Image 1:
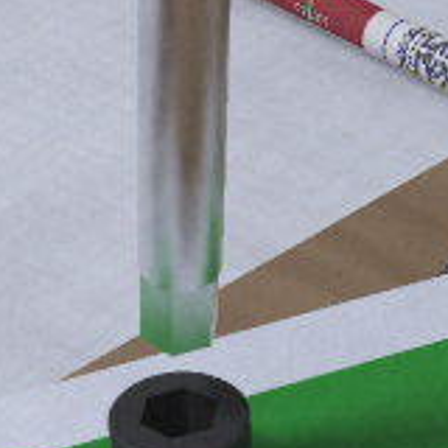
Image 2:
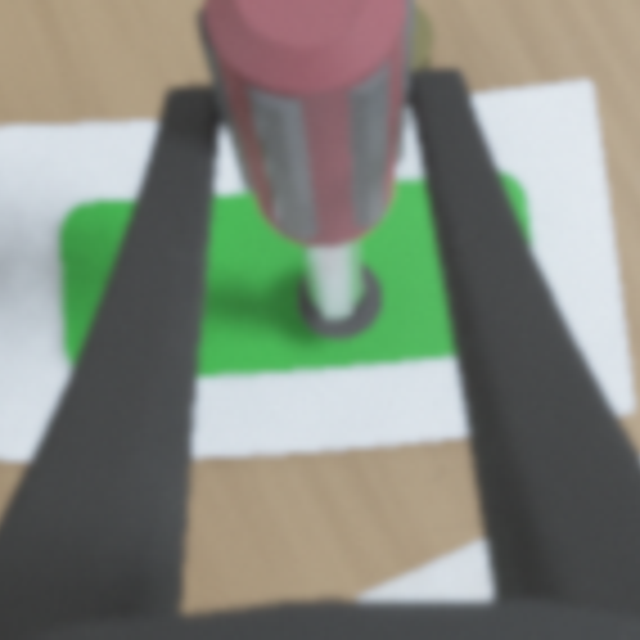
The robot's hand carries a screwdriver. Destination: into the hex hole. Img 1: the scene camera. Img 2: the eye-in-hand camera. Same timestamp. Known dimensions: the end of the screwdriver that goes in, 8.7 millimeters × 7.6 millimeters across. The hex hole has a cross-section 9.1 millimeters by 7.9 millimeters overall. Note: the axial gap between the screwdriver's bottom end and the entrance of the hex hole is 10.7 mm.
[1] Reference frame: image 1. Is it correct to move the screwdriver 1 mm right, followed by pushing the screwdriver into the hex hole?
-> No. That move goes the wrong way. Swing the screwdriver's top 3° left and 9° to the far side, pivoting on its tip. Shift the screwdriver 1 mm left. Then push it straight in.
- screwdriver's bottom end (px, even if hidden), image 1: (179, 330)
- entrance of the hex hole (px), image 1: (178, 412)
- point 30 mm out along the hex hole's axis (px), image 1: (163, 178)
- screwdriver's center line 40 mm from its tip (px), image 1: (183, 31)
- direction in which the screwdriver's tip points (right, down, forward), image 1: [-0.03, 0.74, 0.67]
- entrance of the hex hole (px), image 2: (340, 298)
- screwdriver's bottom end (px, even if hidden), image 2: (336, 296)
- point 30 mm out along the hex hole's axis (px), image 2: (338, 292)
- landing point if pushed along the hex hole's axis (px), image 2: (336, 298)
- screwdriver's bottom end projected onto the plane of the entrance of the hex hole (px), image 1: (184, 411)

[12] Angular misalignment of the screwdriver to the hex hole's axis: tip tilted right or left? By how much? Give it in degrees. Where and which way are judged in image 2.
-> right, 1°
